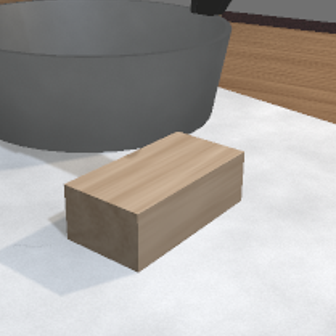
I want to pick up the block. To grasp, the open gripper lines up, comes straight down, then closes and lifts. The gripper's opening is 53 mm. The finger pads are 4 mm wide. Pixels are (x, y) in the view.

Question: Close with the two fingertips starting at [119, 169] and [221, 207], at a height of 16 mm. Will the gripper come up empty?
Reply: No.
